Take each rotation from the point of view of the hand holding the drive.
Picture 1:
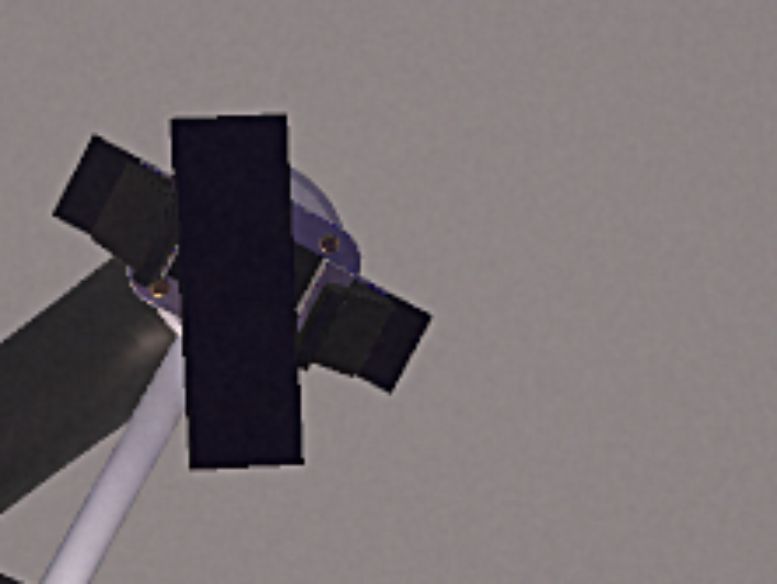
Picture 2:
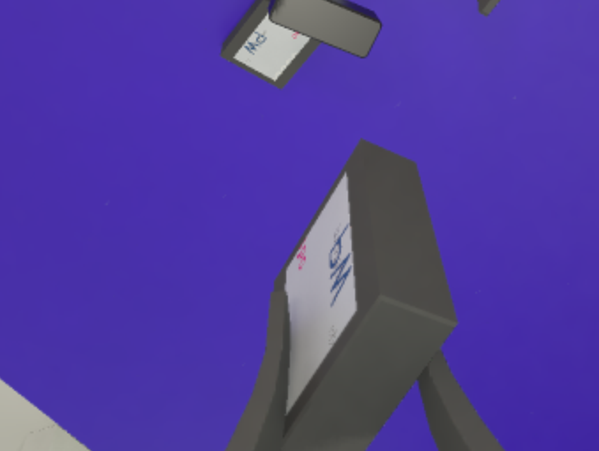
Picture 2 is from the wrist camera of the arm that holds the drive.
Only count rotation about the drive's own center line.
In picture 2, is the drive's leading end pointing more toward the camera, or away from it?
Away

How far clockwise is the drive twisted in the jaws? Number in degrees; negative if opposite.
31

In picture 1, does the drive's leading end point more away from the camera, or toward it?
Toward
